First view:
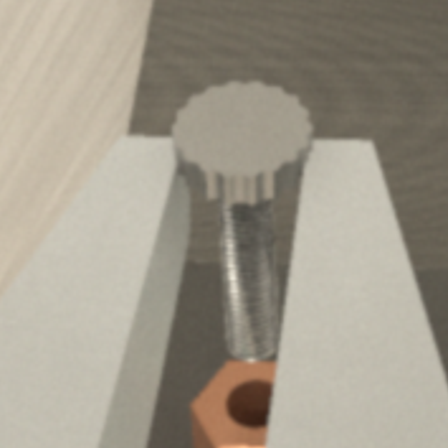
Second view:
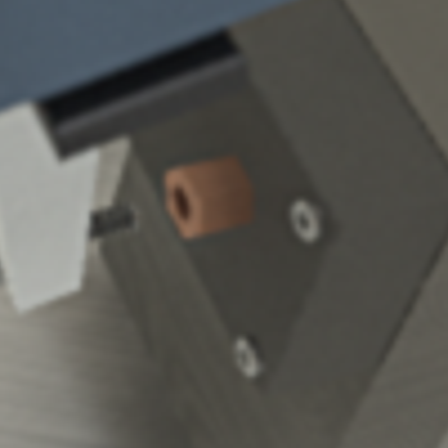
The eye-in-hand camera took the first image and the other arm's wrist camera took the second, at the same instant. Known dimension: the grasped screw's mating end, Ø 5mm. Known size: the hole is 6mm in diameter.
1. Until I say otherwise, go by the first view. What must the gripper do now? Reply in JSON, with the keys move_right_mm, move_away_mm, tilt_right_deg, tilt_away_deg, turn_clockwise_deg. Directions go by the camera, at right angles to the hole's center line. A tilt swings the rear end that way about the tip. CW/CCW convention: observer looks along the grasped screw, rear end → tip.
{"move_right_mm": 0.0, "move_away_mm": 0.0, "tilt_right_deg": 0, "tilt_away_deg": 0, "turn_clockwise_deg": 0}
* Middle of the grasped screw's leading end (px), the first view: (252, 343)
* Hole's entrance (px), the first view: (255, 403)
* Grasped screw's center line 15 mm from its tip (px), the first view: (247, 233)
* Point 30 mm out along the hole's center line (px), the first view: (245, 188)
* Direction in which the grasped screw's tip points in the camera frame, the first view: [-0.02, 0.76, 0.66]
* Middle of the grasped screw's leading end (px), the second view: (132, 215)
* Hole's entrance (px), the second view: (181, 203)
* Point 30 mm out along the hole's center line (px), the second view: (17, 243)
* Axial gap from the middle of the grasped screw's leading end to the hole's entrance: 0.0092 m
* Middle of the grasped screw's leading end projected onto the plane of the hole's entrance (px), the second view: (181, 203)
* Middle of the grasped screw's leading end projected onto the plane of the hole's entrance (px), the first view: (255, 403)
